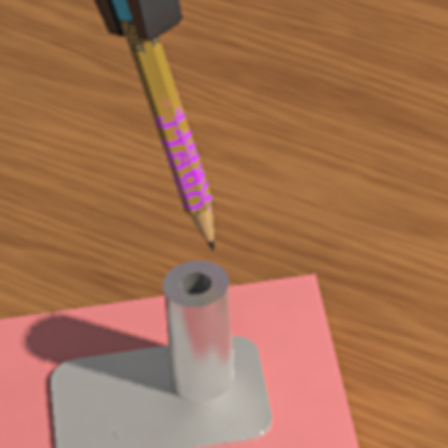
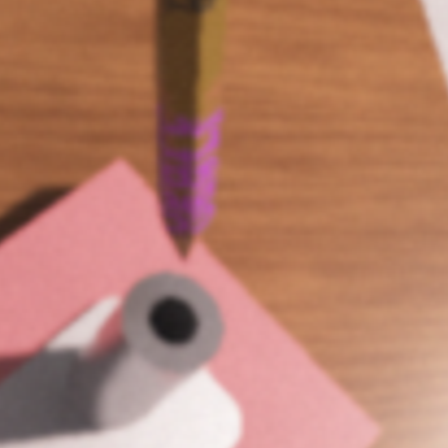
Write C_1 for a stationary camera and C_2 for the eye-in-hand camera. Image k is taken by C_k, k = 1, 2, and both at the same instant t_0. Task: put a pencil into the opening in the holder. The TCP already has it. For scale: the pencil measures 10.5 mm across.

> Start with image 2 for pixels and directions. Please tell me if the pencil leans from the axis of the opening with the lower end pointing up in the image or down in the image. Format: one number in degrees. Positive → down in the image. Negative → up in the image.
1

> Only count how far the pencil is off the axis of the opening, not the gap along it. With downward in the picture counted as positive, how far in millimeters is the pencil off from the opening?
-11 mm

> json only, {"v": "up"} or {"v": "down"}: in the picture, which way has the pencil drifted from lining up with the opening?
{"v": "up"}
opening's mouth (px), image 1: [196, 283]
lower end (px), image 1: [213, 249]
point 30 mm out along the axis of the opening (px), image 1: [191, 221]
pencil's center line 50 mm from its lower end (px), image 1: [172, 128]
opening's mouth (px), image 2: [173, 320]
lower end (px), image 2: [183, 259]
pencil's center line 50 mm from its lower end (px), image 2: [186, 122]
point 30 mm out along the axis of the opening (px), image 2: [227, 264]
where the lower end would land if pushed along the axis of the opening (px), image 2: [171, 274]
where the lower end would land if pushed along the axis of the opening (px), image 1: [214, 265]

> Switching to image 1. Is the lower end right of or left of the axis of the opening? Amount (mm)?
right, 7 mm
